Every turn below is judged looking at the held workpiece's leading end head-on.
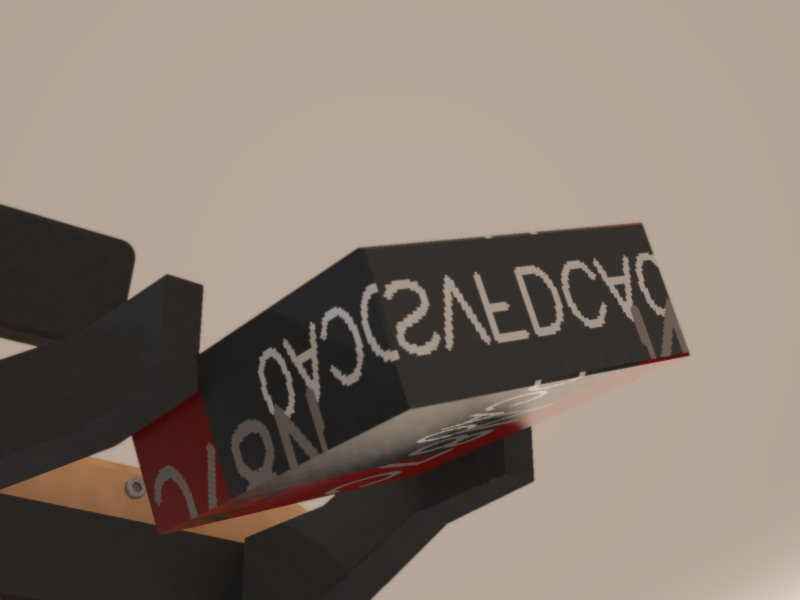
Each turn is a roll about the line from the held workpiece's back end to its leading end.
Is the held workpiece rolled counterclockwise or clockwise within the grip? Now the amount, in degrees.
22° counterclockwise
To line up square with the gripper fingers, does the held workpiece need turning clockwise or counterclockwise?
Clockwise
